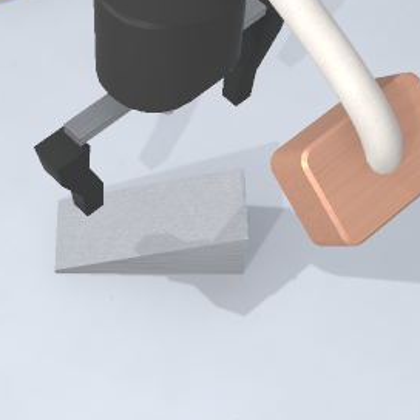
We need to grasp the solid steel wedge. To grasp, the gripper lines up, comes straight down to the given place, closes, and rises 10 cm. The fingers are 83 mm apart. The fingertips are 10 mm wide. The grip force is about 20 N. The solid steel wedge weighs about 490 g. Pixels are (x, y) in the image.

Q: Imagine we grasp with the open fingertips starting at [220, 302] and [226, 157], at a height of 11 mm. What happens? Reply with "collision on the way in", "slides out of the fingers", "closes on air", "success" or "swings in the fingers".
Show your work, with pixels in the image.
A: Way in: clear.
The fingers overlap it by 20 mm from their tips.
Width at the pads: 40 mm
Once gripped, the pads press on it head-on.
Weight: about 490 g
Center of mass: [175, 226], 23 mm horizontally from the middle of where it's gripped
The pads can hold that.
Answer: success
